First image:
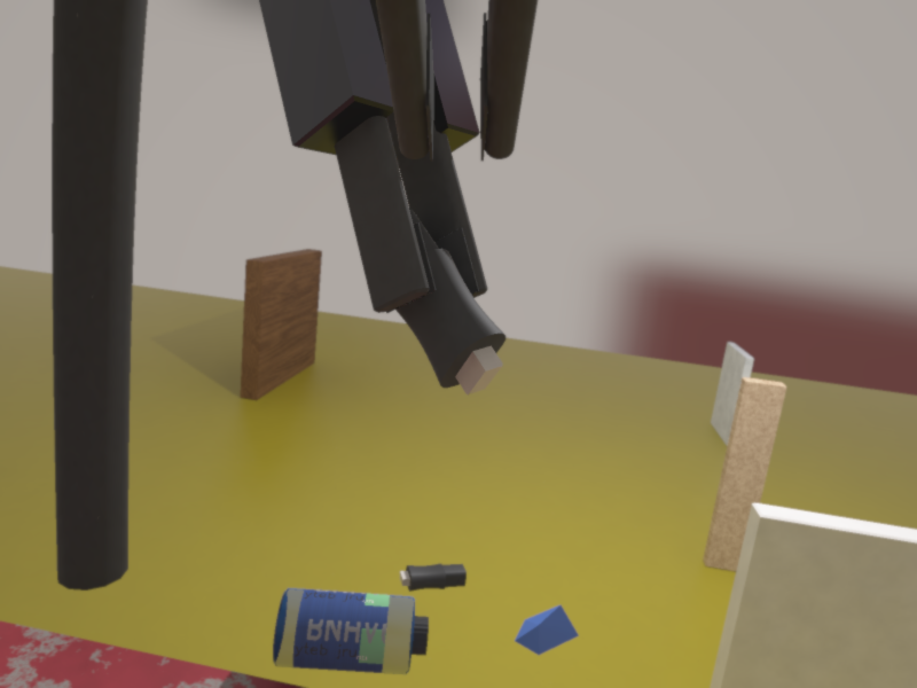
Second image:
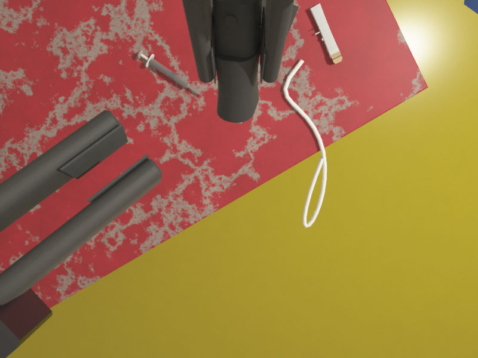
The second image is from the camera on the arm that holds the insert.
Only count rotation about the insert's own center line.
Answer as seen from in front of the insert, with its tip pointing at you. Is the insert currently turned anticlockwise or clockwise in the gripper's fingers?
Anticlockwise

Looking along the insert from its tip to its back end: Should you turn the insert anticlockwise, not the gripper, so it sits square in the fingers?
No
